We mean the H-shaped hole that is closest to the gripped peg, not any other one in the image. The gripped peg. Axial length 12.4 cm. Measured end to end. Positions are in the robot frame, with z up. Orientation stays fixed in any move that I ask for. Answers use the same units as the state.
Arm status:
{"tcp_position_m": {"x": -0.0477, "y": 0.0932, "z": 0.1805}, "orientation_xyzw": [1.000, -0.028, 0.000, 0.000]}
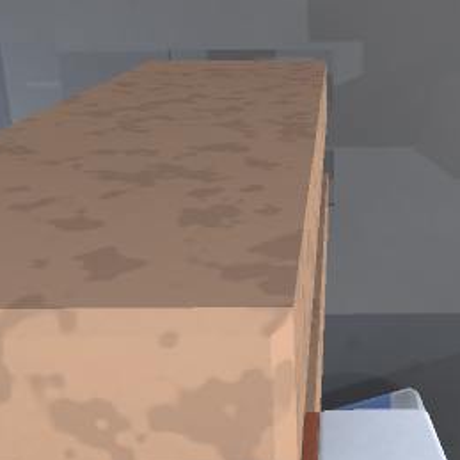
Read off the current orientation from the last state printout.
[1.000, -0.028, 0.000, 0.000]
